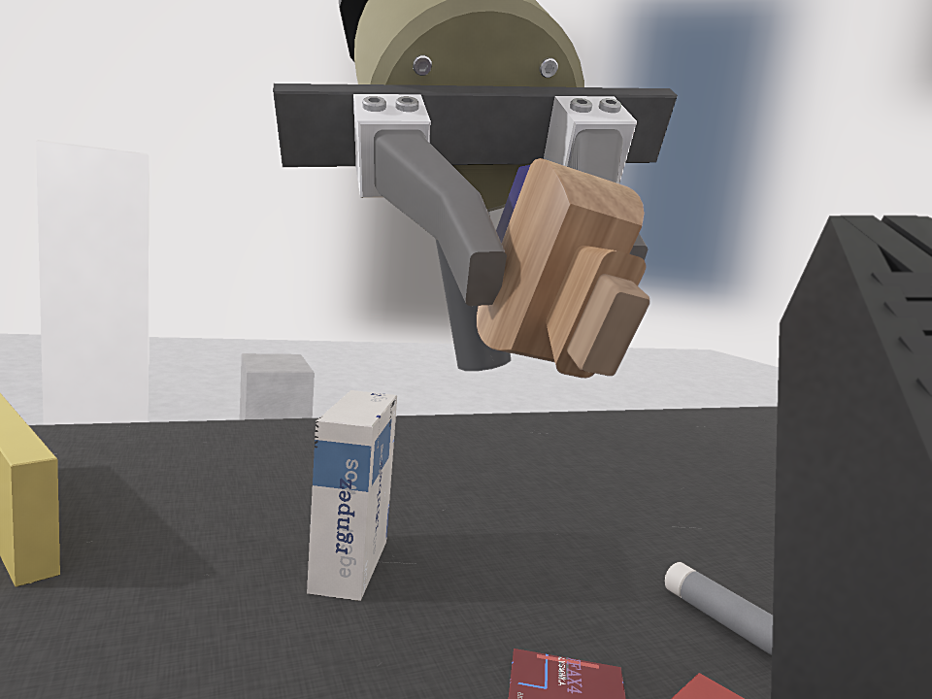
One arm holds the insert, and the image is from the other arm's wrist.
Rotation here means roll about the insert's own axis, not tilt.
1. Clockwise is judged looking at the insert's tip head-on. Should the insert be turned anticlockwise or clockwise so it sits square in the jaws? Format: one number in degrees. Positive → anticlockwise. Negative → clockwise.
17.0
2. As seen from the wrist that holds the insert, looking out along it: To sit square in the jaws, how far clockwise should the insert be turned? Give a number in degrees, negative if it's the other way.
17.0
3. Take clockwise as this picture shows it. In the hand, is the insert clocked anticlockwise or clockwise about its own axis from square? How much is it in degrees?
Clockwise, 17.0°
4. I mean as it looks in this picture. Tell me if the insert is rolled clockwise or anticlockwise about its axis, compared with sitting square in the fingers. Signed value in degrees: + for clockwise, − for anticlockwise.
17.0
